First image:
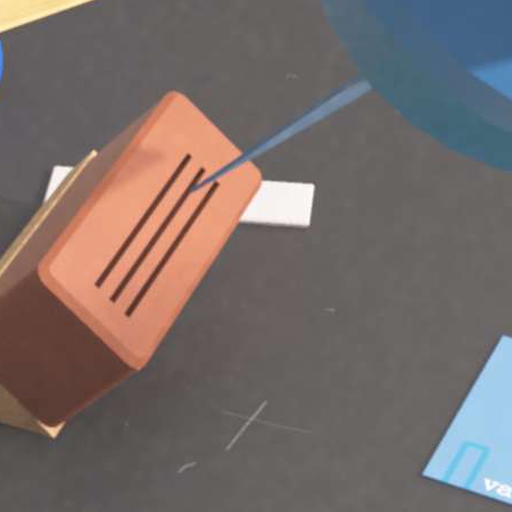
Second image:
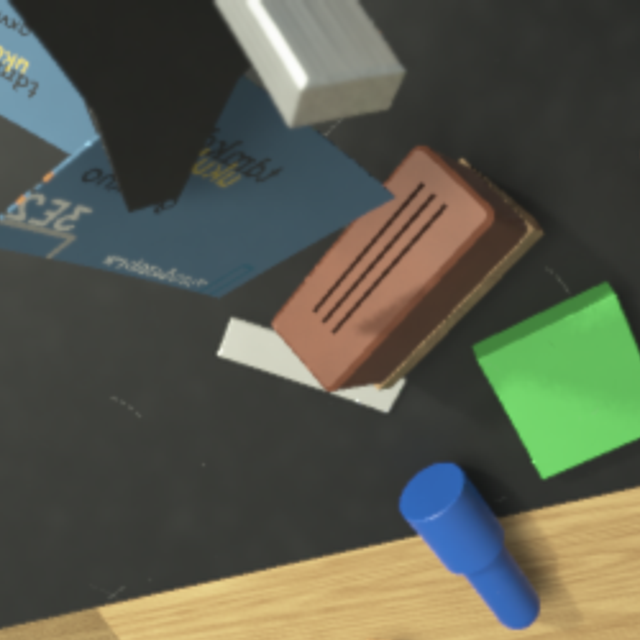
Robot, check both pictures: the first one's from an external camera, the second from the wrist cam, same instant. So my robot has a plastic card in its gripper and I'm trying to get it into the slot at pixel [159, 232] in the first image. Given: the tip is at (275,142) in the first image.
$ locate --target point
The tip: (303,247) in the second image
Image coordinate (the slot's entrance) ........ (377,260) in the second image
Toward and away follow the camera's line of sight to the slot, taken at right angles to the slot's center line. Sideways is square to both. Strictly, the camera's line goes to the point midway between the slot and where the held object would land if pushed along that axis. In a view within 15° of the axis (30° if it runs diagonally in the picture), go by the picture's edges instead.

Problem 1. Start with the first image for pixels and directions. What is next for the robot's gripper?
Tilt the plastic card's back end 2° up in the image and 11° away from the camera, pivoting on its tip. Twist it 17° counterclockwise, as seen from its back end. Shift the plastic card 1.7 mm away from the camera. Then guide it straight in.
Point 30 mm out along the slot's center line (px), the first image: (240,169)
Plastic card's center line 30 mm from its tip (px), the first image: (357,87)
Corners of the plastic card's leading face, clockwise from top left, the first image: (193,187), (350,97), (352,100), (196,191)
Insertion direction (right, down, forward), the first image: [-0.57, 0.42, 0.71]
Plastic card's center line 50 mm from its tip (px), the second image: (198,198)
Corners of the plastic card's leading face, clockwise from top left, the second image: (222,292), (389,197), (391,200), (223,295)
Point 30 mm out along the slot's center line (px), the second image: (326,254)
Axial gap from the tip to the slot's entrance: 43.5 mm
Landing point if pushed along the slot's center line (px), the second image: (381,256)
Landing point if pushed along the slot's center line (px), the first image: (155,235)
